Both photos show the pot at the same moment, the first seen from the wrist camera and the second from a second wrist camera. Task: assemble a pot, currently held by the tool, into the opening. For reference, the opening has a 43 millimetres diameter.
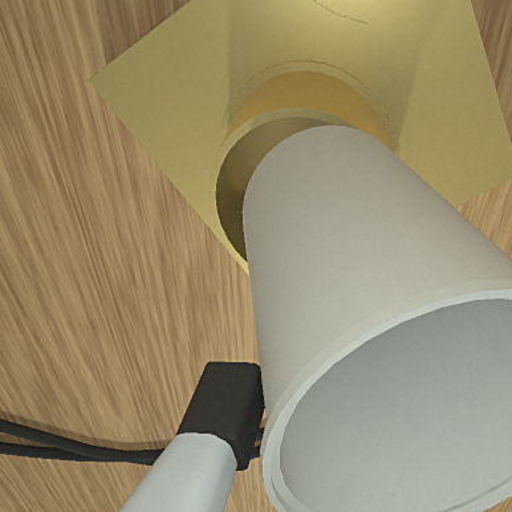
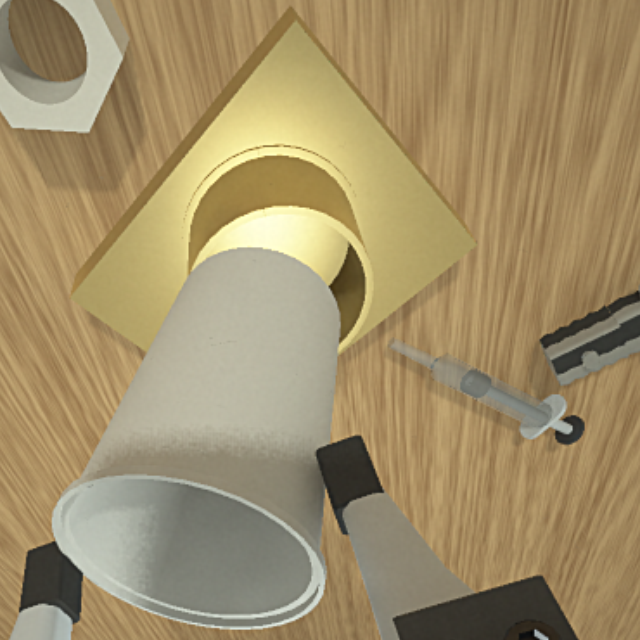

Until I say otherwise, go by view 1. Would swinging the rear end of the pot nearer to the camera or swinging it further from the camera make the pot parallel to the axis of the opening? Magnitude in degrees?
further, 3°
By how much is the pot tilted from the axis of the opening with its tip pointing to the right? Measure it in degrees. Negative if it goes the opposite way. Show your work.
Tip at (329, 219)
50 mm back along its center line: (396, 350)
If it were straight, that would be at (324, 360)
The difference has a component of 71.4 px to the right
At about 5.86 px/mm, that's 71.4 / 5.86 = 12.2 mm
Its rear end leans asin(12.2 / 50) = 14° that way, so its tip points to the left
Answer: -14
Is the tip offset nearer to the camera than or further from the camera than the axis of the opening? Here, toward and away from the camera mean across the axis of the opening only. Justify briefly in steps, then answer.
View 1: tip at (329, 219), opening at (305, 213)
View 2: tip at (257, 322), opening at (279, 300)
Let g be the gap along the axis, d the offset away from view 1's camera, and s the offset to the right in view 1
s ≈ 6.0 mm
In view 1 it looks 0.3 mm out along the axis: 0.44 g + 0.9 d - 0.05 s = 0.3
In view 2 it looks 4.3 mm out along the axis: 0.52 g - 0.85 d + 0.01 s = 4.3
Solving: g = 5.1 mm, d = -1.8 mm
Answer: nearer
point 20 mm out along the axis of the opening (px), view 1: (300, 255)
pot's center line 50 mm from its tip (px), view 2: (211, 476)
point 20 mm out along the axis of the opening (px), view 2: (285, 347)
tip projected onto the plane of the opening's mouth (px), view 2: (256, 310)
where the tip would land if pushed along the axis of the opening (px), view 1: (330, 209)
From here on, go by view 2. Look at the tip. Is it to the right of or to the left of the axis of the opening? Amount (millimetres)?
left, 5.9 mm
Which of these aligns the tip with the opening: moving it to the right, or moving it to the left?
right
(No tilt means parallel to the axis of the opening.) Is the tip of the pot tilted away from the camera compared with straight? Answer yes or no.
no
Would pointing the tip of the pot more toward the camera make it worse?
Yes
